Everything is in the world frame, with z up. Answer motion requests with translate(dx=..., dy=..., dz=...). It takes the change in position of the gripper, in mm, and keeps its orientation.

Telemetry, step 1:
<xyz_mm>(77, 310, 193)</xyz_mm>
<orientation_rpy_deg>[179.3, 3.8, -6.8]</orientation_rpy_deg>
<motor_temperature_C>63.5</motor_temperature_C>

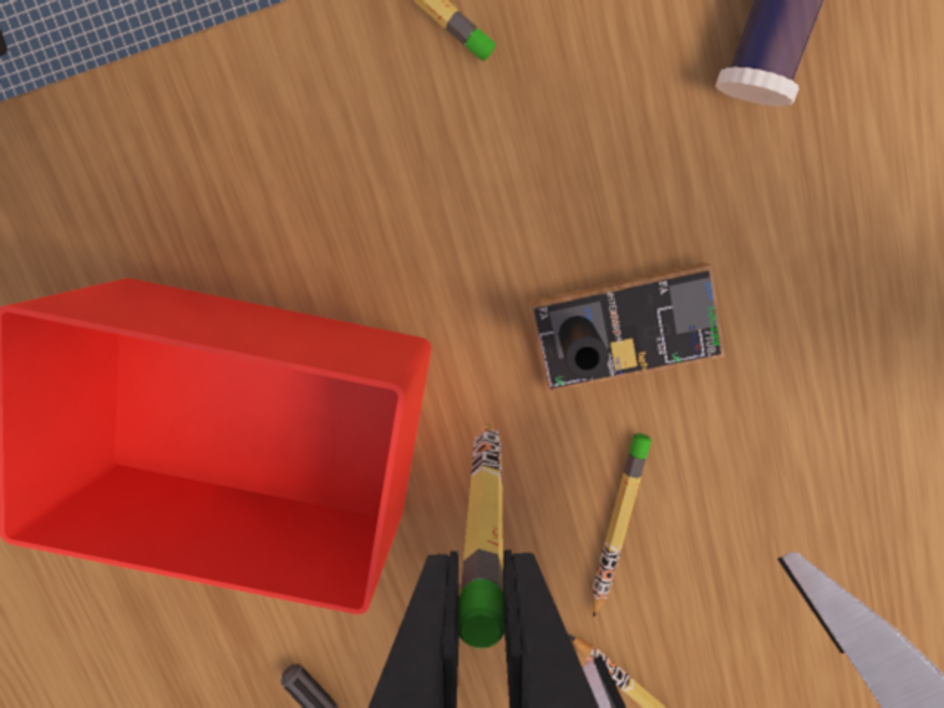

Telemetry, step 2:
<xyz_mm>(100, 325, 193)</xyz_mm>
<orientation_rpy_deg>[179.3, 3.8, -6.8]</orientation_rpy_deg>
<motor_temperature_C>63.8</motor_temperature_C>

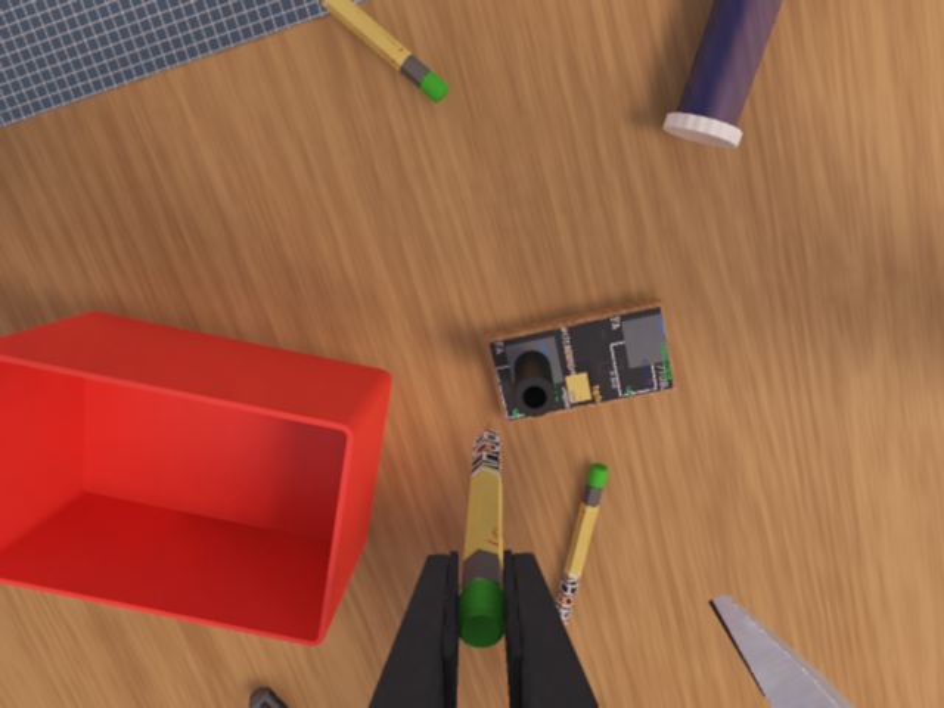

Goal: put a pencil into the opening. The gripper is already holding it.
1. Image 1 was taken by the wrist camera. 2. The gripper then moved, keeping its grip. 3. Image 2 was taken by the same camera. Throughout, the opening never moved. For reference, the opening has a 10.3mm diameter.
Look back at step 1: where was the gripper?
(77, 310, 193)

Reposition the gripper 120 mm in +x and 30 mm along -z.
translate(dx=120, dy=0, dz=-30)

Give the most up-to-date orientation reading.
[179.3, 3.8, -6.8]
